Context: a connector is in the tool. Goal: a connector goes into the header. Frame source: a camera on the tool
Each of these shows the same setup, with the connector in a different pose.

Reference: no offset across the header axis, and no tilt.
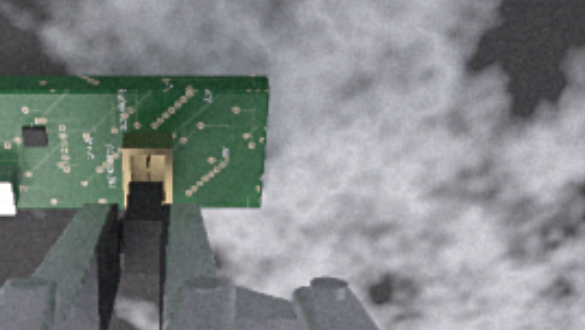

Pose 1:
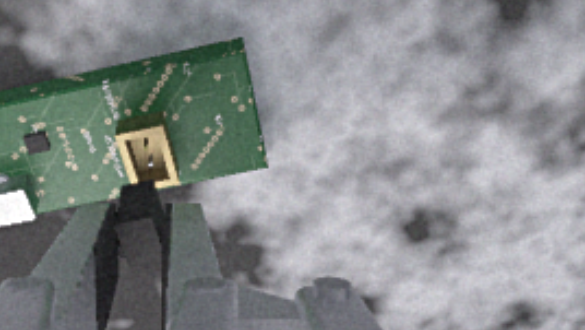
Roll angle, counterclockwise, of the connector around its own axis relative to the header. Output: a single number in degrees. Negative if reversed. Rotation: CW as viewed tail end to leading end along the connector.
0

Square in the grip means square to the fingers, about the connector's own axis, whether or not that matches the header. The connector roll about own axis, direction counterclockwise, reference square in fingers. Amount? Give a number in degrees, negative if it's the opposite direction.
13

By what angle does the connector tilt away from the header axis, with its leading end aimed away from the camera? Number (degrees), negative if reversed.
0
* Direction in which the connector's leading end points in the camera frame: [0.00, -0.61, 0.79]
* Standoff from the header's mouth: 16.4 mm

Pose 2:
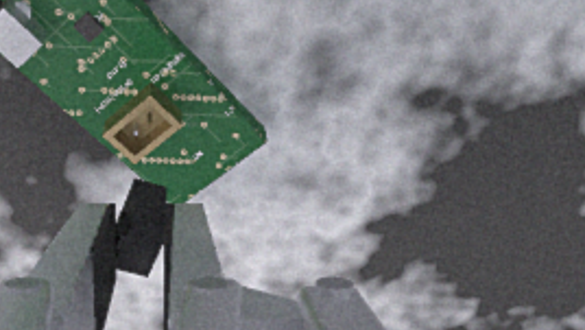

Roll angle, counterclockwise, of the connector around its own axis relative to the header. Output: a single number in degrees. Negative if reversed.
27

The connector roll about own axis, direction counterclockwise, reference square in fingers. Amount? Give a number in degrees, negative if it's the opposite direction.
-21

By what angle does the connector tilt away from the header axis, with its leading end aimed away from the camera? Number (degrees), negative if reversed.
-2
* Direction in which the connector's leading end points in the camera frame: [-0.03, -0.64, 0.77]
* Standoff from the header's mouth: 26.4 mm
